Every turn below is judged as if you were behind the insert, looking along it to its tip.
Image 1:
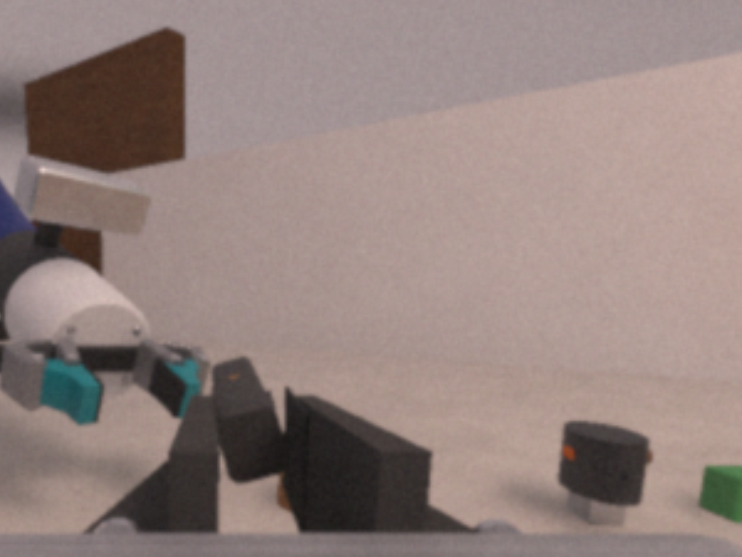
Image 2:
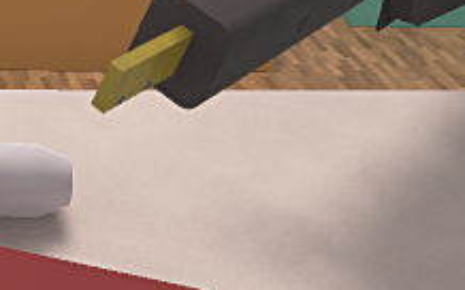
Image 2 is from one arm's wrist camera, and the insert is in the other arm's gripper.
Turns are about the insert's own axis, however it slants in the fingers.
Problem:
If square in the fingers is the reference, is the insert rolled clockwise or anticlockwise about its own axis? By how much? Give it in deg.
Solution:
anticlockwise, 15°

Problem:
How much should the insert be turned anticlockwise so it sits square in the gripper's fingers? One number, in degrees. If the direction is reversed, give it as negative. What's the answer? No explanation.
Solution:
-15
